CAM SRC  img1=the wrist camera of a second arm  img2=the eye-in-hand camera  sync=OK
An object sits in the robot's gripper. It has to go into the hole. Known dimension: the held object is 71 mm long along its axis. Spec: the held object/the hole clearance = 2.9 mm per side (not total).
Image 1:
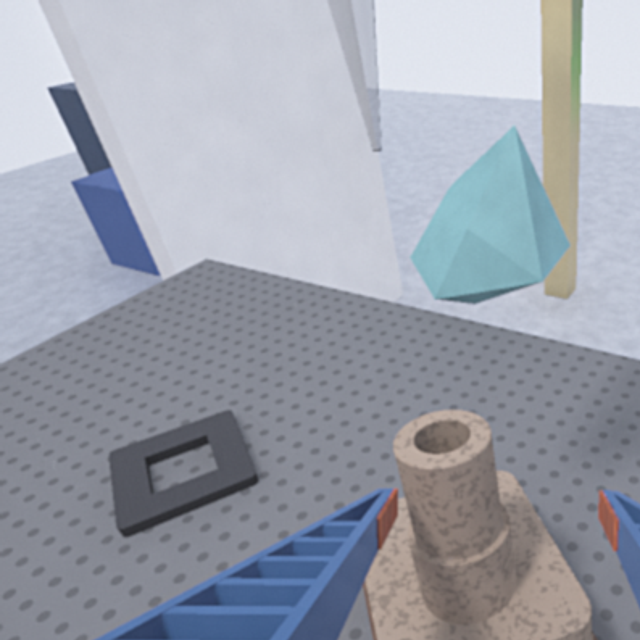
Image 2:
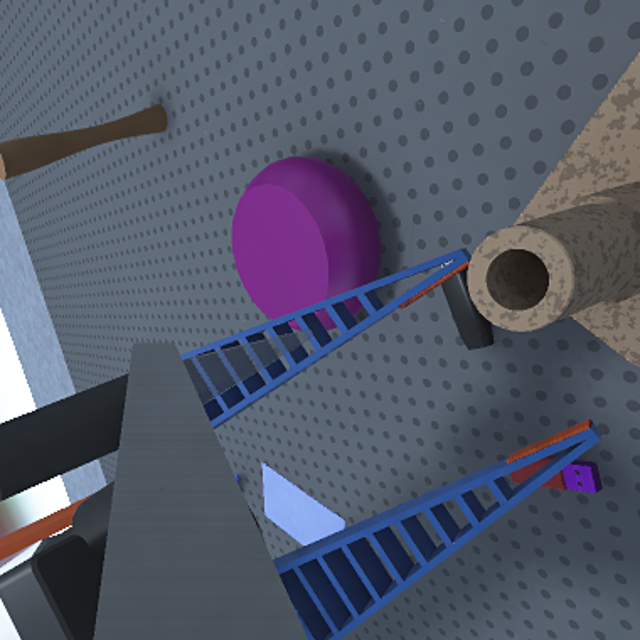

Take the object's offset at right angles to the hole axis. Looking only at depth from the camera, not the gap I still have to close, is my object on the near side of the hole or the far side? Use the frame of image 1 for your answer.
It's on the far side.
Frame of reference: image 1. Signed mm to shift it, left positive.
-3 mm
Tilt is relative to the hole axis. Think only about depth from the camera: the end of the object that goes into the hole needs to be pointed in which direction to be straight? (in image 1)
Toward the camera
